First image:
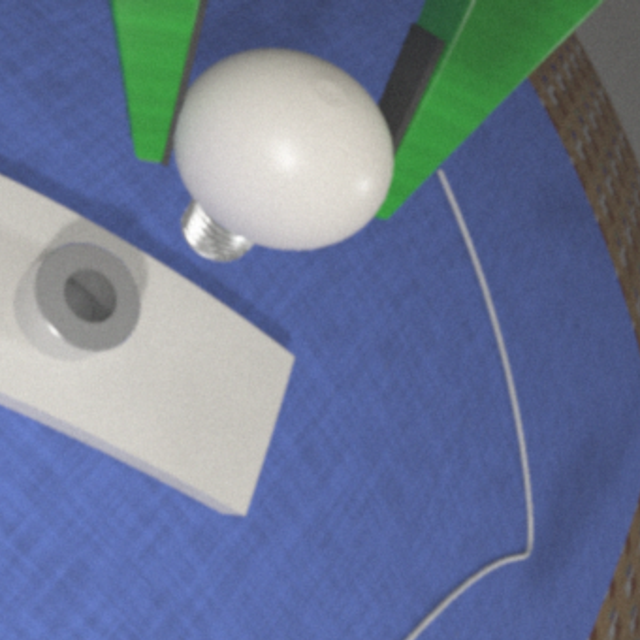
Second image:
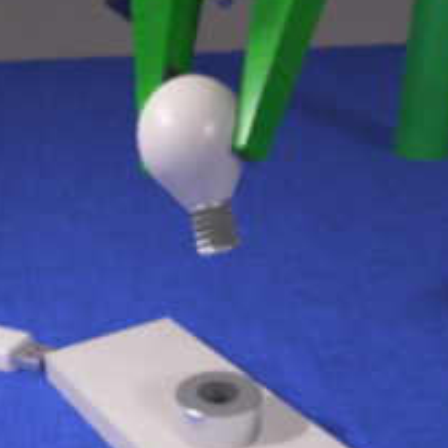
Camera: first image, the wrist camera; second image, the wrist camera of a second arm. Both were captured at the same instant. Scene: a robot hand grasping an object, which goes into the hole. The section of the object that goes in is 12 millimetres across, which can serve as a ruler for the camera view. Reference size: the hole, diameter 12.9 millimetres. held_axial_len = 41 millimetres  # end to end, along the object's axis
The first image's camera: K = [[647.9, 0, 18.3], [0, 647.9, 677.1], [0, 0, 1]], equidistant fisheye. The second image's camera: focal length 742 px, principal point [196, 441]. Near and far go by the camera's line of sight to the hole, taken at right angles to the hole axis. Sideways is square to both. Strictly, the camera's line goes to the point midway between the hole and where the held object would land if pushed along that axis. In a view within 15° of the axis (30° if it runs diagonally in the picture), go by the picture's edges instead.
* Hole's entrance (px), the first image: [91, 295]
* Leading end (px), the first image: [215, 231]
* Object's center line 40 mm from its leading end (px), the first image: [325, 99]
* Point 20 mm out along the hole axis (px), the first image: [138, 270]
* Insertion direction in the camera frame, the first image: [-0.36, -0.26, 0.90]
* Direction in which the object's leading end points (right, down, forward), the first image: [-0.03, -0.24, 0.97]
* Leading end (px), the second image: [220, 248]
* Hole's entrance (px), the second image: [218, 392]
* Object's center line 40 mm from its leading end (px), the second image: [181, 83]
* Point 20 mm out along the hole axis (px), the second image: [218, 331]
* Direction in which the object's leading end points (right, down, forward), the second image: [0.25, 0.90, 0.37]
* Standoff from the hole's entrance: 43.9 mm
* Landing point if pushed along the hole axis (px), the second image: [219, 391]
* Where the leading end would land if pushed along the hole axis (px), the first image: [91, 294]
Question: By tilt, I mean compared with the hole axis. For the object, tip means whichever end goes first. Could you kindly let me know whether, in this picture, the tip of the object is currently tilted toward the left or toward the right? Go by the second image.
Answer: The tip is tilted toward the right.
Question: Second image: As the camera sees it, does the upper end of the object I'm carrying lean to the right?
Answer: No
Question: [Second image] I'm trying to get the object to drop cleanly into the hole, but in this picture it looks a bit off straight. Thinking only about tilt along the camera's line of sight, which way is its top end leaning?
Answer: Away from the camera
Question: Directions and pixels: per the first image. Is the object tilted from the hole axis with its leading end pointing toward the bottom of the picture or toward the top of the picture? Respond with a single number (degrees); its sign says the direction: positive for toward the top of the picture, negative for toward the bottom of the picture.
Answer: -13
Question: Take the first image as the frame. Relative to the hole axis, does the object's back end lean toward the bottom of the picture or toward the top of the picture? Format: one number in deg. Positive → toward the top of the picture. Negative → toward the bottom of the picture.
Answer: 13
